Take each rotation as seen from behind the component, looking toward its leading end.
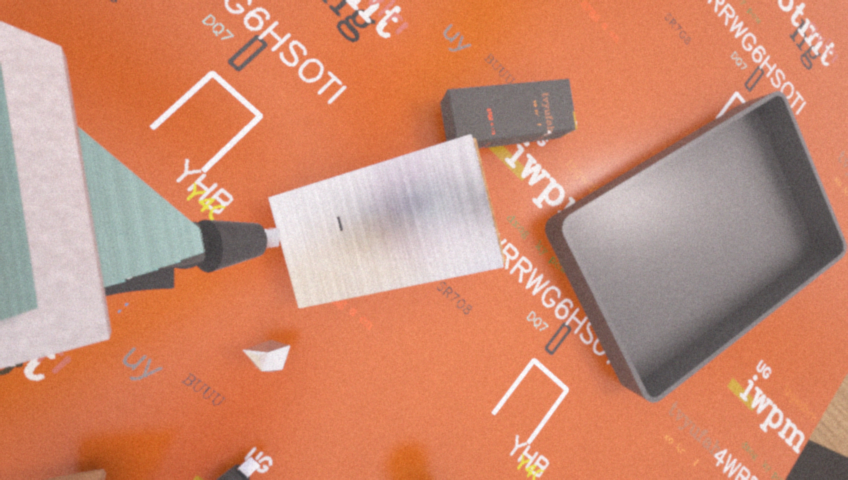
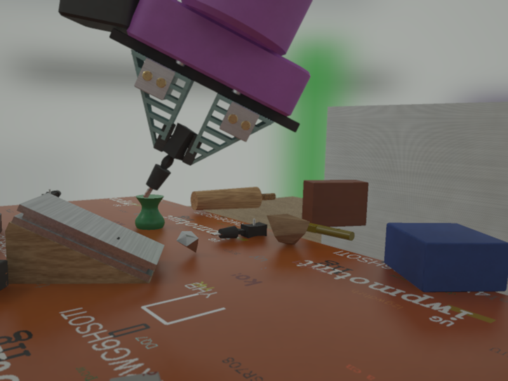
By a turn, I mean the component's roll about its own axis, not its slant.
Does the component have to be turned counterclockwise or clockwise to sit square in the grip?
Counterclockwise
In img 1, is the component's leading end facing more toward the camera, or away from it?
Away
